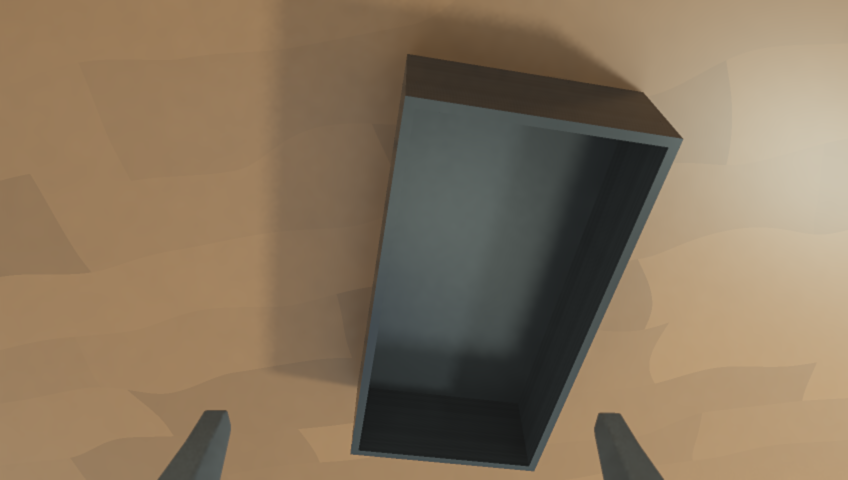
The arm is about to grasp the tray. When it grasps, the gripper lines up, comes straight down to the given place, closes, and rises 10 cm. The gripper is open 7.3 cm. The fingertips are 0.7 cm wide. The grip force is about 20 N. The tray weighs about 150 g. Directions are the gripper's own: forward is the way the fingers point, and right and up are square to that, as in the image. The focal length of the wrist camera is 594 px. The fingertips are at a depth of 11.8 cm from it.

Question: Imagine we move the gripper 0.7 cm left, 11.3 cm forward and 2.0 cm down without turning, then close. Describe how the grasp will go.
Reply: The fingers miss it, and close on air.

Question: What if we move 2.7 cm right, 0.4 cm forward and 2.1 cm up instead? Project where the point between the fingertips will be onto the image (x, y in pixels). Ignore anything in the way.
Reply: [560, 330]

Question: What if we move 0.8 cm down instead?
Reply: [413, 445]

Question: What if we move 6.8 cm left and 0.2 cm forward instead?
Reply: [72, 409]

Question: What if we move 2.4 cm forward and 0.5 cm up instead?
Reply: [414, 318]
